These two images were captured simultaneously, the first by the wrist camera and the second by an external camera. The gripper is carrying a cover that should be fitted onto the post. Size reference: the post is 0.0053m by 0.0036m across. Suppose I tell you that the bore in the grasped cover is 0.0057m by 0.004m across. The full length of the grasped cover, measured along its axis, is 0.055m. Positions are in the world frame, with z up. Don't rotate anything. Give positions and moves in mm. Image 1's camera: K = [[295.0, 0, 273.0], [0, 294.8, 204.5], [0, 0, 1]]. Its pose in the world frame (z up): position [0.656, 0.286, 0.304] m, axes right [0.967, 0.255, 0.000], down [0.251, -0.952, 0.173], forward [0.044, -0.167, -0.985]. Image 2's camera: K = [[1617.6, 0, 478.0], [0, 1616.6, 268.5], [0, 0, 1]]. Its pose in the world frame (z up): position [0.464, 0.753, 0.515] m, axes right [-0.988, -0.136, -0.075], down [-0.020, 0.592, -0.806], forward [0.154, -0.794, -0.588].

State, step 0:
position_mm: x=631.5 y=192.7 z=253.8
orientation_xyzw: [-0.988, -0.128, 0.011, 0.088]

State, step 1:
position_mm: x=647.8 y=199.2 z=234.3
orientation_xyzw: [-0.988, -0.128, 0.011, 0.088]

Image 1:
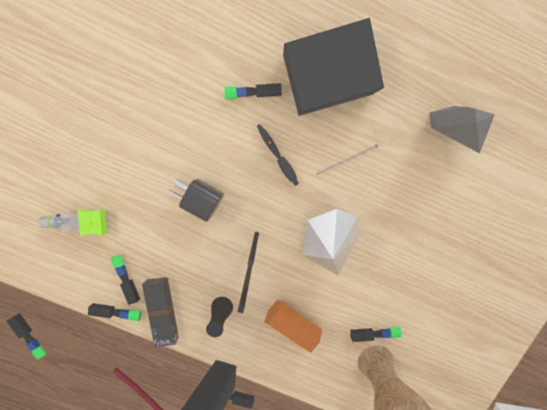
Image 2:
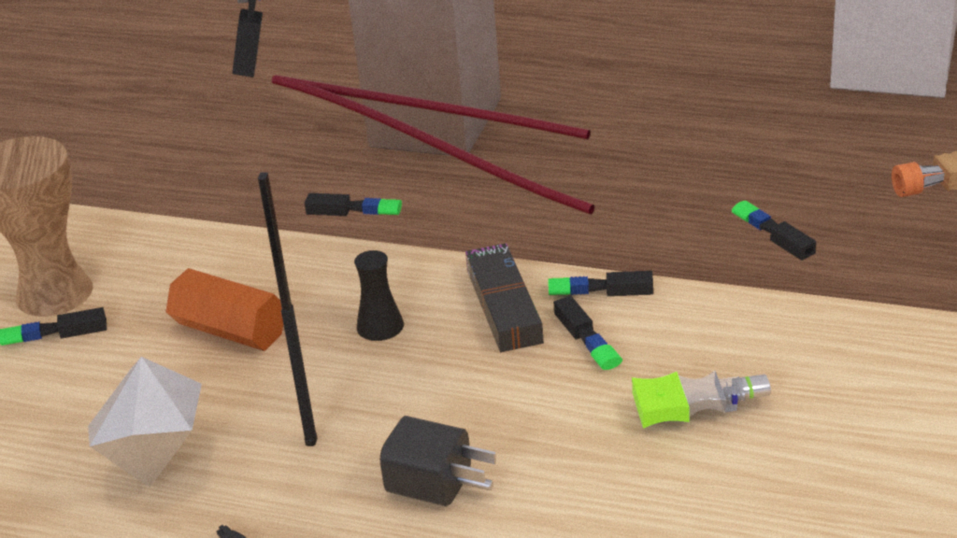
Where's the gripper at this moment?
x=647.8 y=199.2 z=234.3
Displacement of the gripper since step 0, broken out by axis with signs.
x=16.3 y=6.5 z=-19.5
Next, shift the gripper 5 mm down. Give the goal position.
x=647.8 y=199.2 z=229.3
